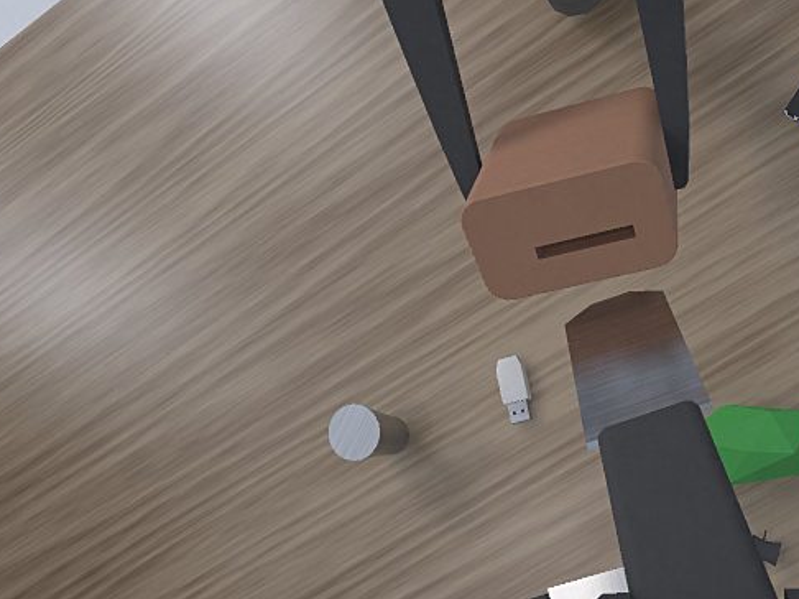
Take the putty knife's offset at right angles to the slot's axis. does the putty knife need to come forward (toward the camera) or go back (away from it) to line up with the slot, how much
forward, 7 mm
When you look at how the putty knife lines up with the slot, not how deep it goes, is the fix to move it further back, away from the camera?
No
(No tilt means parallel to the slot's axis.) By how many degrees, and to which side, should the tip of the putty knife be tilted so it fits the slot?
9.3° to the right
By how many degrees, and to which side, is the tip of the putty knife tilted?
9.3° to the left
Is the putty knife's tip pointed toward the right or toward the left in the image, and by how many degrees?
Toward the left, 9.3°
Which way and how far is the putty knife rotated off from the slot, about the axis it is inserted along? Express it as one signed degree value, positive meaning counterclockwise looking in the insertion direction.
+1.8°
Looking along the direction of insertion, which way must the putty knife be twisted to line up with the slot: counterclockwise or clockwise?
clockwise
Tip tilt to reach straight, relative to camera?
6.8° toward the camera.
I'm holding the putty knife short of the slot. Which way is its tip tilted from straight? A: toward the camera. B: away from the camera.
B
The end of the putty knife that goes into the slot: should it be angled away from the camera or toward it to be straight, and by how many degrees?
Toward the camera, 6.8°
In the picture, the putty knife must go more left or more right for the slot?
More left
